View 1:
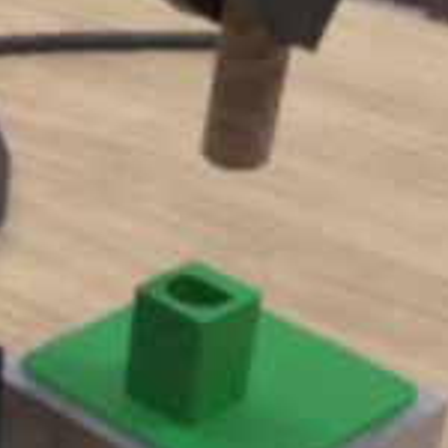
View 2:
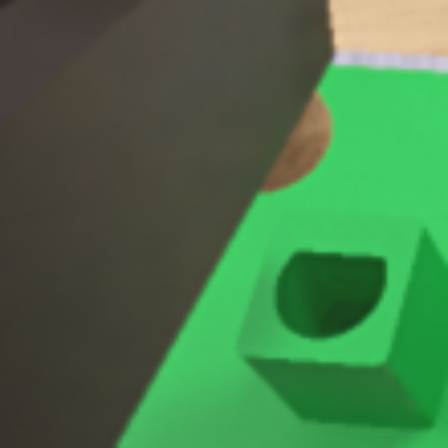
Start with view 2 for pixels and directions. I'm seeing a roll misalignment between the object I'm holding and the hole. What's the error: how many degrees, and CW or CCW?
5° CCW
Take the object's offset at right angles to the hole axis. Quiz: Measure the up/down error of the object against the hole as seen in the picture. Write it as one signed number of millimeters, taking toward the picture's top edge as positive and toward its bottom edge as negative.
+4.7 mm
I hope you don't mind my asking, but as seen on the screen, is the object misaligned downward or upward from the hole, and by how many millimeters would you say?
Upward, 4.7 mm
